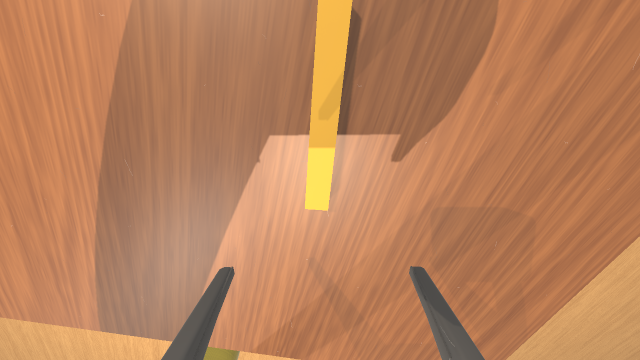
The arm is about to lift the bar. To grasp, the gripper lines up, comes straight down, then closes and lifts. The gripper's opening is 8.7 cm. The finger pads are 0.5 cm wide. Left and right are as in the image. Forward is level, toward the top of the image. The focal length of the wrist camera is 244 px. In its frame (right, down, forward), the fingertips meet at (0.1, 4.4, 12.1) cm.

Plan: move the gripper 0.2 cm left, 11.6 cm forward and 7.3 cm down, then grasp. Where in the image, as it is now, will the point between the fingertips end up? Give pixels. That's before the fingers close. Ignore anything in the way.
(318, 10)

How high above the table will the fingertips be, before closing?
0.5 cm

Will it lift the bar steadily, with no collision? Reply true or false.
true
